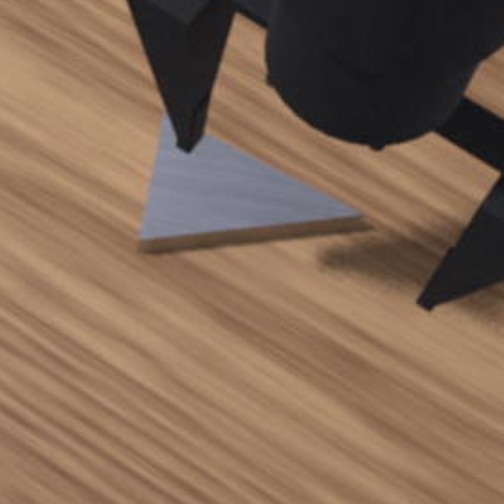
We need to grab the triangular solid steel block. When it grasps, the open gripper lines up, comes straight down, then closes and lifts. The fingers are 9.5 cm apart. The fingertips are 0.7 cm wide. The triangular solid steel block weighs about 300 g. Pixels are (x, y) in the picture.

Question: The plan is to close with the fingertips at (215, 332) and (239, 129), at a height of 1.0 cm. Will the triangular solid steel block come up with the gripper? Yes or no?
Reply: Yes
